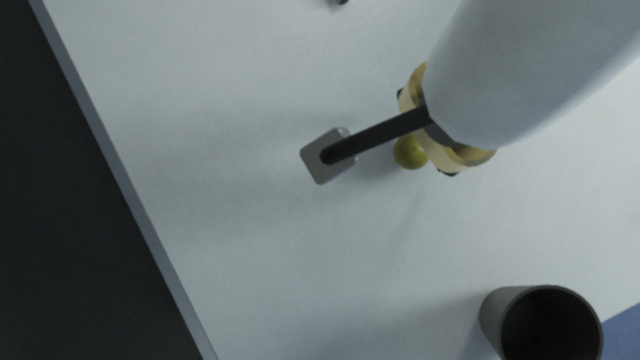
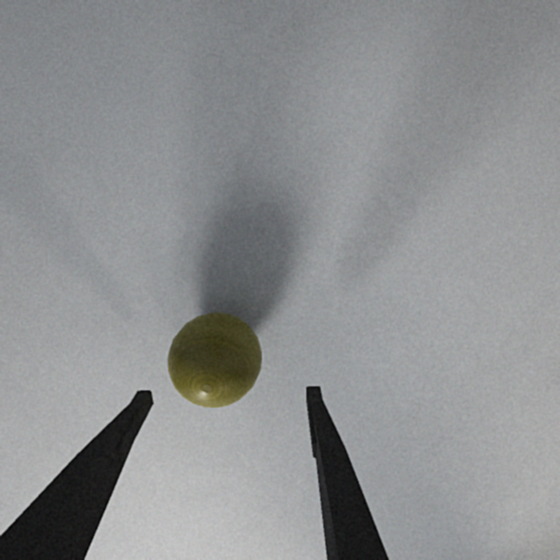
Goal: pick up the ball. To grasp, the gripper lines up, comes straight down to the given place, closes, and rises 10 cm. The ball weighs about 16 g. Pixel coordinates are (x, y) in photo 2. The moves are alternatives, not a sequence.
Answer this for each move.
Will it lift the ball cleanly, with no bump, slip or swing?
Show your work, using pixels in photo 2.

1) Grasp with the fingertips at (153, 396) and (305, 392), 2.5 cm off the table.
Way in: clear.
The fingers overlap it by 0.9 cm from their tips.
They meet a corner or a slope.
That's too steep for friction to hold.
Answer: No.

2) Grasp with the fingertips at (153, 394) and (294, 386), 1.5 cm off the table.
Way in: clear.
The fingers overlap it by 1.2 cm from their tips.
They meet a corner or a slope.
That's too steep for friction to hold.
Answer: No.
